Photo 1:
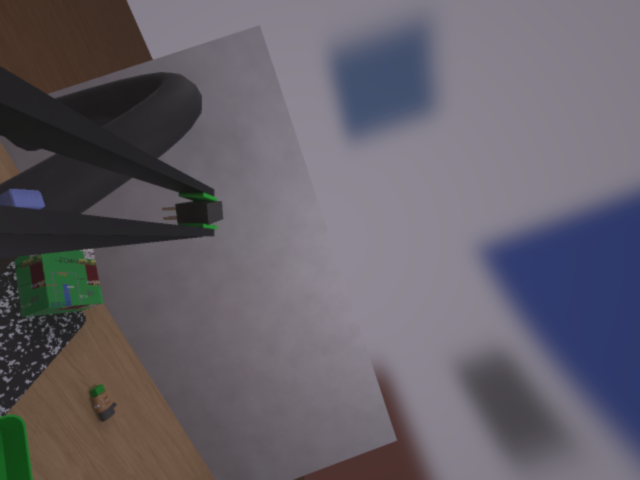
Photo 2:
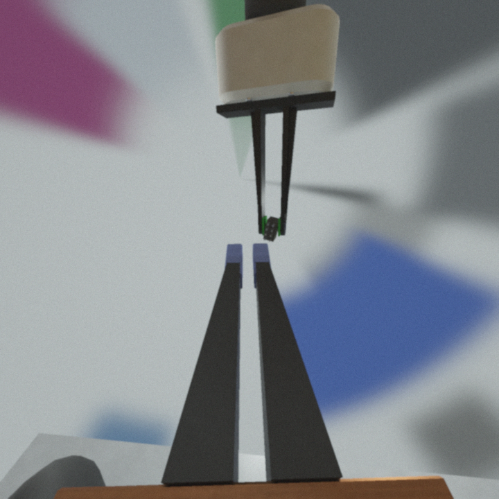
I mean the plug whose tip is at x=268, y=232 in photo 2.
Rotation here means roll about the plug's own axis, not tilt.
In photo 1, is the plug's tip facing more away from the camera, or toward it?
away
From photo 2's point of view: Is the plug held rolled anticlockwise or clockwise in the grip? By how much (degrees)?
13 degrees clockwise
